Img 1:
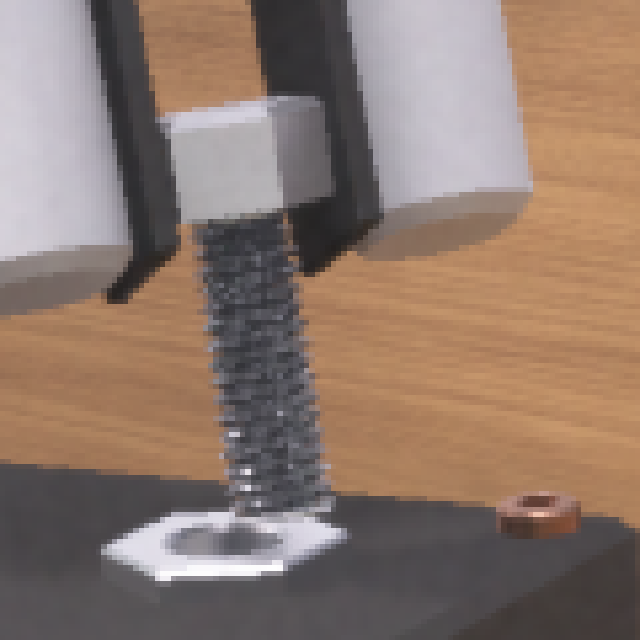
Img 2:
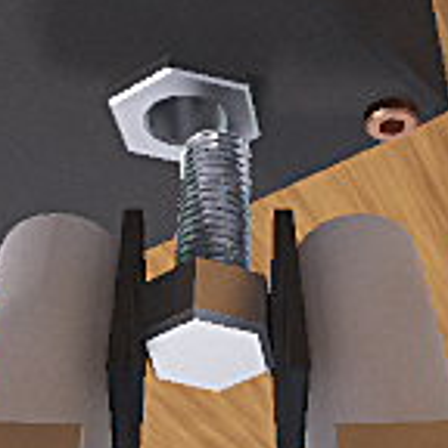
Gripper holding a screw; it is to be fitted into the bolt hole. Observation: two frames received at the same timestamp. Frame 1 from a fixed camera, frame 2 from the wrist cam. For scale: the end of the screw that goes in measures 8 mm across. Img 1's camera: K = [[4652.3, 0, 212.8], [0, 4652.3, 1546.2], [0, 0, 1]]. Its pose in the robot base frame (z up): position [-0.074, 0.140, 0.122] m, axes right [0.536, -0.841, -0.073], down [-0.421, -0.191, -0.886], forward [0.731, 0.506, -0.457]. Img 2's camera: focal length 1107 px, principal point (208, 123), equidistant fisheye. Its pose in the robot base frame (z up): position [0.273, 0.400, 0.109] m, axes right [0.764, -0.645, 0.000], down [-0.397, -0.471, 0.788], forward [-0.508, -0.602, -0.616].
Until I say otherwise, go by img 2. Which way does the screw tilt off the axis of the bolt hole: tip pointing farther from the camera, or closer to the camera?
farther
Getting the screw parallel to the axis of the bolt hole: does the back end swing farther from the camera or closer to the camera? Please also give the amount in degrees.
9 deg farther
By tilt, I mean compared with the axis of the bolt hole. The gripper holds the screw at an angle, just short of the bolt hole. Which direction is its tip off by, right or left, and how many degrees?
Right, 2 degrees
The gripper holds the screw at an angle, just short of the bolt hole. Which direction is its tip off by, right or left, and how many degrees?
Right, 2 degrees
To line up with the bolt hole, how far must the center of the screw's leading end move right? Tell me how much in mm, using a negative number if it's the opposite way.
-4
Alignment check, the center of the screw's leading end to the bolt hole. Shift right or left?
left
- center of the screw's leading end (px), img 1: (283, 515)
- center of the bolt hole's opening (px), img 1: (224, 539)
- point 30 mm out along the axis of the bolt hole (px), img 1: (194, 119)
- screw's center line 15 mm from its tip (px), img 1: (252, 305)
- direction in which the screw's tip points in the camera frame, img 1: [0.16, 0.93, 0.33]
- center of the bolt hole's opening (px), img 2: (184, 121)
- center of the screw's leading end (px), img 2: (216, 152)
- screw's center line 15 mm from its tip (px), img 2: (212, 251)
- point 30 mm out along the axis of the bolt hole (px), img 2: (181, 359)
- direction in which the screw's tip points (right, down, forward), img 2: [0.04, -0.68, 0.73]
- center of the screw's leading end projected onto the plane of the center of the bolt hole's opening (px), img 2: (216, 138)
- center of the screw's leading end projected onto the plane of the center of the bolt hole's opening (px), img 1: (285, 541)
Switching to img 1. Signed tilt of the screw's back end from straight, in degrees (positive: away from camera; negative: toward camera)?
+8°
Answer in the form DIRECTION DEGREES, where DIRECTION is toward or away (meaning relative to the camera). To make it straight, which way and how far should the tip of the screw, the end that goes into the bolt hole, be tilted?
away 8
